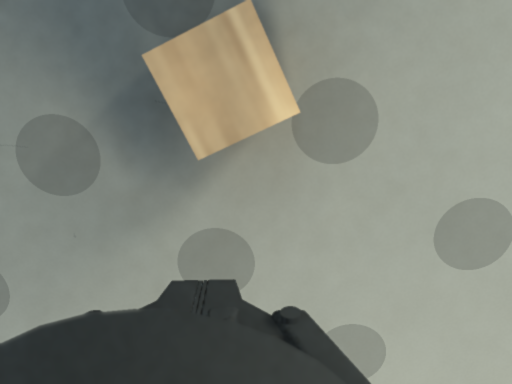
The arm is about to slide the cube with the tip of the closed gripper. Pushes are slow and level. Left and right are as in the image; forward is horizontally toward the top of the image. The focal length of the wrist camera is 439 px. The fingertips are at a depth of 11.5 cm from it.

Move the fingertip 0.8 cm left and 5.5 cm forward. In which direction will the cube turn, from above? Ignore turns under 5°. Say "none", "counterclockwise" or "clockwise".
clockwise
